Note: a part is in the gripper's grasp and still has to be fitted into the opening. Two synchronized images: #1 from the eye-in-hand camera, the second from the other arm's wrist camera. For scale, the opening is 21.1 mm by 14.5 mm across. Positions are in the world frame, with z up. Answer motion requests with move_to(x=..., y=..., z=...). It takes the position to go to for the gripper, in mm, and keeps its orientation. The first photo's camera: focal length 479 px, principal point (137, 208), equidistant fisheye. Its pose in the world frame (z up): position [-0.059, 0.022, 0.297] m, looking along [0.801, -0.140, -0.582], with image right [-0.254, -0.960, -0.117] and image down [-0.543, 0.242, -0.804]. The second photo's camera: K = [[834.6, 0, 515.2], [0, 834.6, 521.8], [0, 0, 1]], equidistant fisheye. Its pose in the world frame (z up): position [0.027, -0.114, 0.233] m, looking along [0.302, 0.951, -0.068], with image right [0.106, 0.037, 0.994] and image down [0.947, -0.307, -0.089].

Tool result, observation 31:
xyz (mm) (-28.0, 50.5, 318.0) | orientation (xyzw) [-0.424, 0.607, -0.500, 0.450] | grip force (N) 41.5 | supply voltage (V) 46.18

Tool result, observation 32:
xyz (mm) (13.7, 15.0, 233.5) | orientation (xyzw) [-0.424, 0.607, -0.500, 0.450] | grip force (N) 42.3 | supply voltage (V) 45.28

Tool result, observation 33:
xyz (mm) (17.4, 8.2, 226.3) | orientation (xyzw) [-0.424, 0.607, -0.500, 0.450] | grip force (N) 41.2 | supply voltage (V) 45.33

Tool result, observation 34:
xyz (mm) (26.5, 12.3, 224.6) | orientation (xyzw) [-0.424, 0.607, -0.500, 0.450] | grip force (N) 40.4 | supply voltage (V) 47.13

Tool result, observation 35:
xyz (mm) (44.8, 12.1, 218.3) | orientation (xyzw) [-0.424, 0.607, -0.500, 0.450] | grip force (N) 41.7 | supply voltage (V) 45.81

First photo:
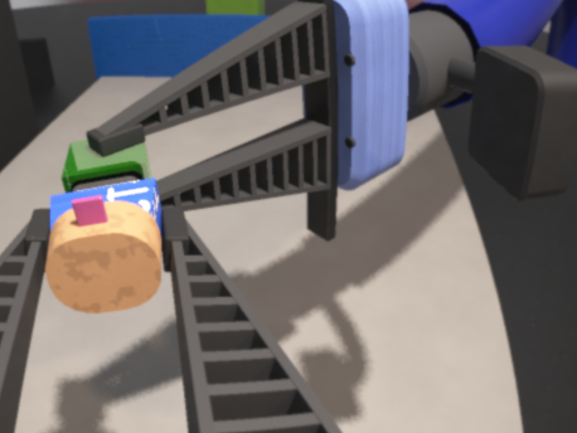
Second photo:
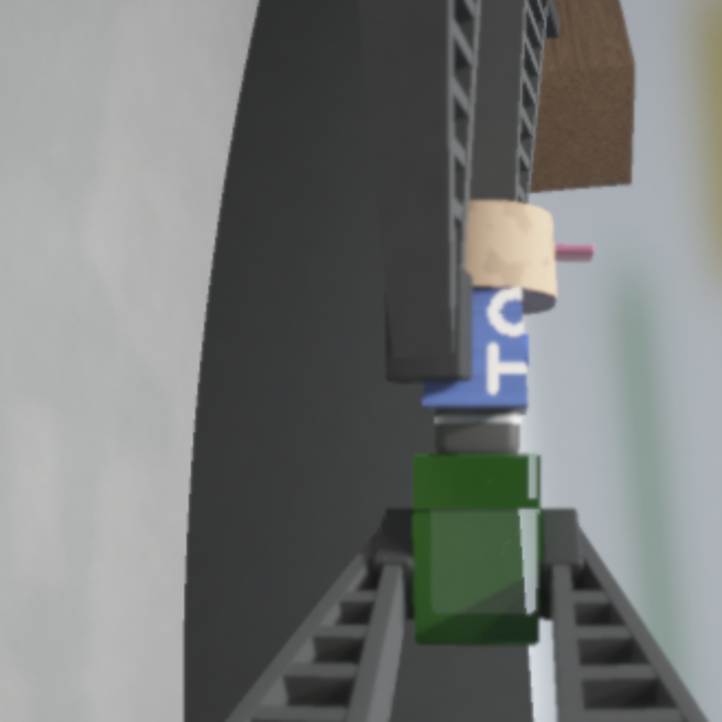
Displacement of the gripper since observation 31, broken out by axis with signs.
(72.8, -38.4, -99.7)
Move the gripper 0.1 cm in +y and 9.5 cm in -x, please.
move_to(x=-50.2, y=13.1, z=218.3)
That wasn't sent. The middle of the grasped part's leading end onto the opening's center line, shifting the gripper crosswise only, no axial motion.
move_to(x=44.7, y=11.7, z=218.4)
